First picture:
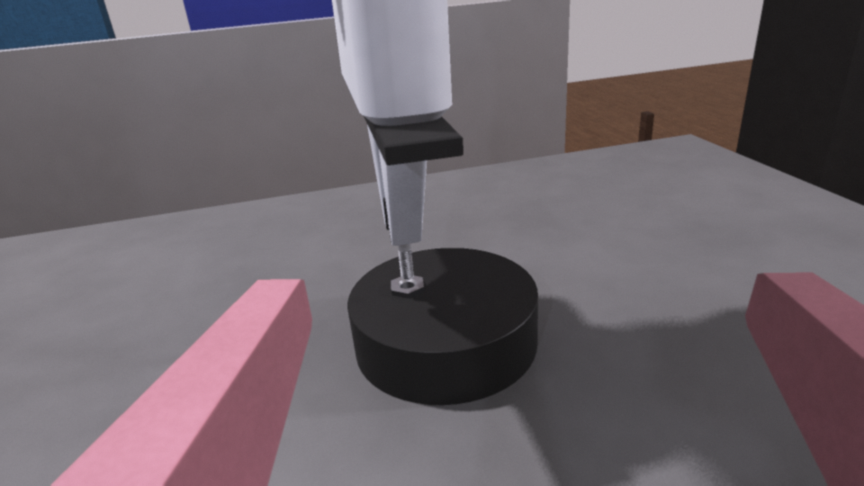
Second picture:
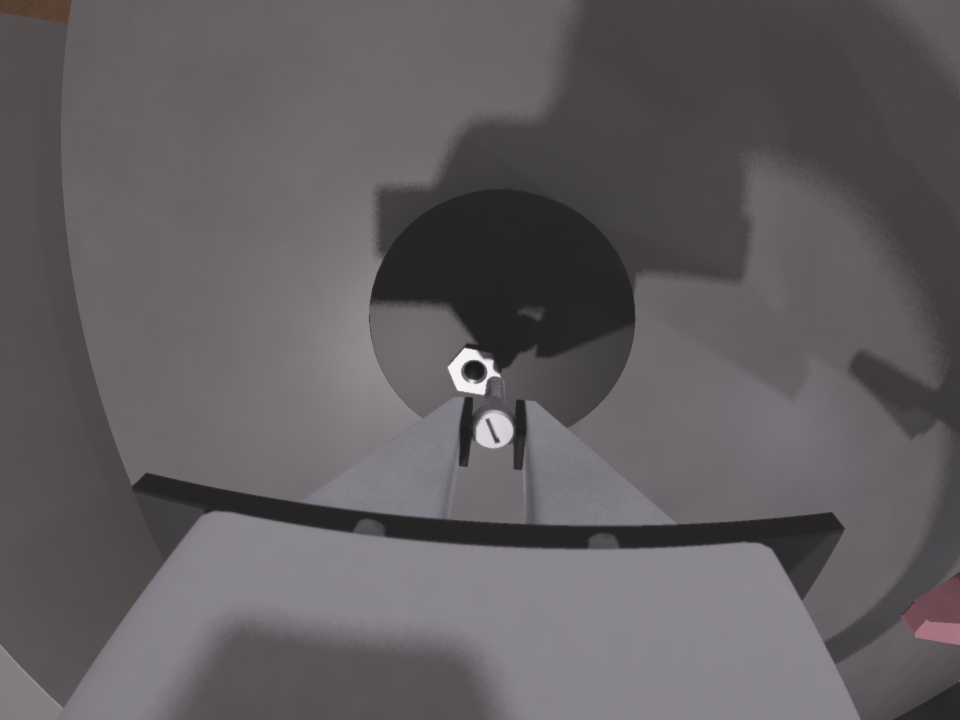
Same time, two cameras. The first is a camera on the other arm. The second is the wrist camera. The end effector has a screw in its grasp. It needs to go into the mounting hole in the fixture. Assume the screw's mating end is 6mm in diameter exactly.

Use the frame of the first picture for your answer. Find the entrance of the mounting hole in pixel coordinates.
(407, 283)

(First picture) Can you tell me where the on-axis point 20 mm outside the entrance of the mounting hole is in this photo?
(402, 245)

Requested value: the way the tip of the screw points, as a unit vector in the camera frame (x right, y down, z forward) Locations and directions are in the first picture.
[0.07, 0.88, 0.46]

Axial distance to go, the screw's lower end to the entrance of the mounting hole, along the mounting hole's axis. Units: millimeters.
8 mm

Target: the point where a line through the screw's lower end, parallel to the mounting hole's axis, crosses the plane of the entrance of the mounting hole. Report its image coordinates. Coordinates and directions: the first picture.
(409, 291)

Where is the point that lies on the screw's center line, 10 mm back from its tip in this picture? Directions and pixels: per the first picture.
(405, 257)

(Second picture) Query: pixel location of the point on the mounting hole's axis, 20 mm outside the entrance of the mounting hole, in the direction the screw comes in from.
(469, 400)

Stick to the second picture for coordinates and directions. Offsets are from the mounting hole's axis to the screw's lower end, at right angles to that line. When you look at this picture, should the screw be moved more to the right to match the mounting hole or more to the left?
left

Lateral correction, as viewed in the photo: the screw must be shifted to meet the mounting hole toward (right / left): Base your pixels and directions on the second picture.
Left

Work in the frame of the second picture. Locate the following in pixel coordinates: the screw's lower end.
(495, 384)

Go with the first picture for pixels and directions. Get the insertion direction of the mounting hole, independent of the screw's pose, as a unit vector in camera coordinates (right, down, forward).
[0.08, 0.89, 0.46]

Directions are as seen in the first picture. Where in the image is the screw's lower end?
(407, 276)

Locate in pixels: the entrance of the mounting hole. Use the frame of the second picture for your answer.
(474, 372)

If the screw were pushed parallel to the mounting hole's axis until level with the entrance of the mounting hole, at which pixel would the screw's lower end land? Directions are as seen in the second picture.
(495, 374)

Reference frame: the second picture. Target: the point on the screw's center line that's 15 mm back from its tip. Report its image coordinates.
(494, 406)

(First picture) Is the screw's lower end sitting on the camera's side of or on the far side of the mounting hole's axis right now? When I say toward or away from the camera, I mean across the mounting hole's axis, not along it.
Camera's side
